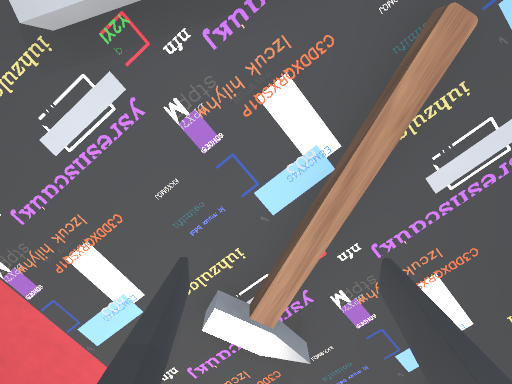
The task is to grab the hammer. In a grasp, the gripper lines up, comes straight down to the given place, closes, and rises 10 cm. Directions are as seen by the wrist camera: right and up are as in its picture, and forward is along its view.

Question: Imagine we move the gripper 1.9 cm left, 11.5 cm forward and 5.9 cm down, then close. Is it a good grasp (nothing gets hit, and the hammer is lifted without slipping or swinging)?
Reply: Yes.

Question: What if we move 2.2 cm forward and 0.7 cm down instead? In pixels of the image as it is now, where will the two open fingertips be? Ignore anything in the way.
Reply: (197, 276) and (363, 276)

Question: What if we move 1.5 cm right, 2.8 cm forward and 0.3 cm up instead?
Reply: (228, 252) and (388, 253)
